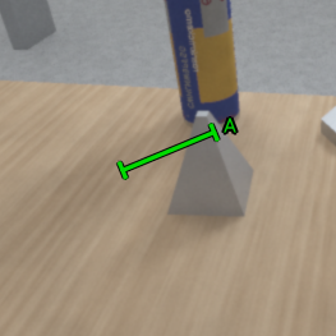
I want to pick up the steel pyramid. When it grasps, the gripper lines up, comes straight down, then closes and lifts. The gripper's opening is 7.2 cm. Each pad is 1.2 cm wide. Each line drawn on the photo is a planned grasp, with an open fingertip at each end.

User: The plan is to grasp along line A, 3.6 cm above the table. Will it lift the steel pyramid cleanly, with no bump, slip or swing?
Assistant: No
